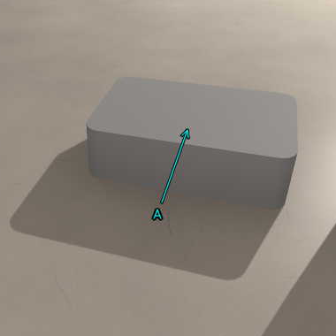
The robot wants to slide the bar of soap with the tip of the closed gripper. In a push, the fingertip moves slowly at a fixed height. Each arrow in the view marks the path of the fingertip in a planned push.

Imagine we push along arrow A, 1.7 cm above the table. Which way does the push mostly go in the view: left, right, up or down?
up

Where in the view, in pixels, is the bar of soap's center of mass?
(191, 134)

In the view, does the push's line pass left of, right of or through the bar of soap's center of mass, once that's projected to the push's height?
Through it

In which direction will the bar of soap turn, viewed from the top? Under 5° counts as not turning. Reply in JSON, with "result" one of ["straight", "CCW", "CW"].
{"result": "straight"}
